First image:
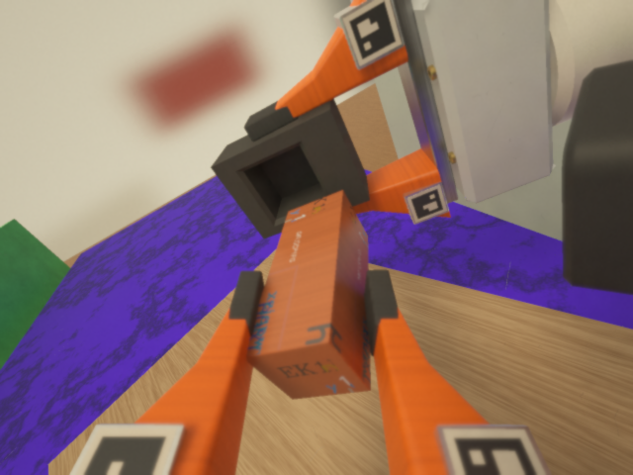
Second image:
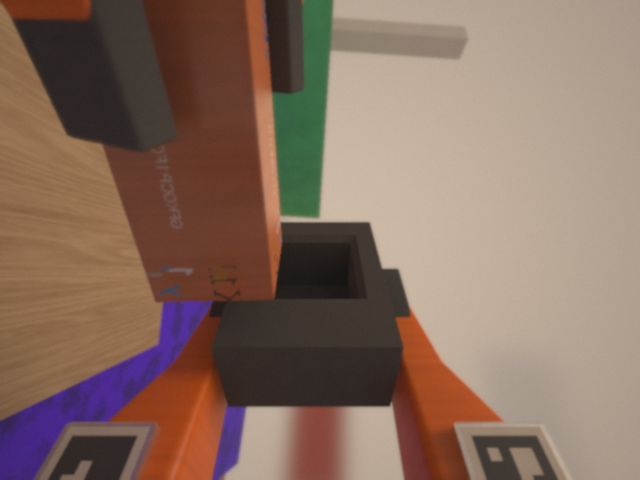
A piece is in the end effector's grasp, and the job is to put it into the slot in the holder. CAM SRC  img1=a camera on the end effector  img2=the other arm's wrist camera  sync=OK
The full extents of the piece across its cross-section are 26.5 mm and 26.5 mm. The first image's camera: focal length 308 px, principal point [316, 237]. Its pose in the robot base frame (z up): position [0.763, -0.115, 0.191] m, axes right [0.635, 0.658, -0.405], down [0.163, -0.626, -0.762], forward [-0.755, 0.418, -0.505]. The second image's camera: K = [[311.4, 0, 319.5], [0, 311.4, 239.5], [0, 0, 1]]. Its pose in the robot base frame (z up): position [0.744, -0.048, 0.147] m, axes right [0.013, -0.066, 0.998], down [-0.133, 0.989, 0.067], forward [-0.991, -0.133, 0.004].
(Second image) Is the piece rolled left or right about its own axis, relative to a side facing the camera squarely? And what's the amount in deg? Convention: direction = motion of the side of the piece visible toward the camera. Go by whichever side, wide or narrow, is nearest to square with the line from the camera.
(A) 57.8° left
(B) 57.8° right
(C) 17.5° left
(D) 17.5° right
C
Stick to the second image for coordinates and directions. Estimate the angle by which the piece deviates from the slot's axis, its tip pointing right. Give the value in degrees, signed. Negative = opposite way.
-0.6
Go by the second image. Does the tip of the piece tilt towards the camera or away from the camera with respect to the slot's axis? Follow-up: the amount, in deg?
3.4° towards
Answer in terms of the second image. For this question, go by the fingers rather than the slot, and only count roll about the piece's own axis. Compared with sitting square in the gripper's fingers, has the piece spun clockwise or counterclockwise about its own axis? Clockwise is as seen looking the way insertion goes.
counterclockwise
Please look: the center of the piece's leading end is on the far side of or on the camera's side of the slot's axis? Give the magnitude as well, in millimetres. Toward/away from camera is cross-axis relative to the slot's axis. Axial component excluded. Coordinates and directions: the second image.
7.0 mm to the camera's side
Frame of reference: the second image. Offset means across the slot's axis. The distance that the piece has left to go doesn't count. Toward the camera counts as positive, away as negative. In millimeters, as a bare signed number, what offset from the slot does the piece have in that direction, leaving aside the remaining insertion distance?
7.0
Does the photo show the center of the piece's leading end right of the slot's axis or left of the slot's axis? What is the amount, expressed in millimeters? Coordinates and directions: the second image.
22.6 mm left
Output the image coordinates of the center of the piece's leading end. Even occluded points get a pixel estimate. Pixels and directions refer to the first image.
[328, 223]
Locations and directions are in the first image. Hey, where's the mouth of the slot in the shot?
[286, 187]
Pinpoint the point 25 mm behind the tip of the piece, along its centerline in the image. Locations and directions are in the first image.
[323, 263]
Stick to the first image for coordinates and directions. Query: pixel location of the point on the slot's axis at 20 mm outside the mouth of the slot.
[279, 213]
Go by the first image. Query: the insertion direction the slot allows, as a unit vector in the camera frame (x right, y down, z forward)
[0.06, -0.63, 0.78]
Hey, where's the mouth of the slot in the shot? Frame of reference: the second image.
[308, 262]
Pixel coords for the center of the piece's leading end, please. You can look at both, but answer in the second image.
[228, 268]
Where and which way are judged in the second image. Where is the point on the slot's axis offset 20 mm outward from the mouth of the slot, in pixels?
[307, 203]
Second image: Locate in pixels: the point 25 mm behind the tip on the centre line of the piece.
[211, 176]
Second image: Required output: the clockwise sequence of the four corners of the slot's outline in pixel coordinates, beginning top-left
[269, 237], [350, 237], [359, 293], [255, 293]
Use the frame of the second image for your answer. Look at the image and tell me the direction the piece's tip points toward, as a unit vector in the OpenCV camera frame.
[0.00, 0.87, 0.49]
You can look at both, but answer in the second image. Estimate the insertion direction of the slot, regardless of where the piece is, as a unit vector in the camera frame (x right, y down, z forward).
[0.00, 0.84, 0.54]
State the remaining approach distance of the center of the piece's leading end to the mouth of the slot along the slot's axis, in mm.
6.5 mm
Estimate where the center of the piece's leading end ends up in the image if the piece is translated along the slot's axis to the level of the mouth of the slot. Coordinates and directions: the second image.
[231, 286]
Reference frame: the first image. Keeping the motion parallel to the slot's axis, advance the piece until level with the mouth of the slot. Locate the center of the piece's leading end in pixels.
[329, 215]
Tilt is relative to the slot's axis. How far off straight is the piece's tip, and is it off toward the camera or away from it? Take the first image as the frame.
2.0°, toward the camera
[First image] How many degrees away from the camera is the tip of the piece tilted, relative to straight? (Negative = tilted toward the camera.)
-2.0°
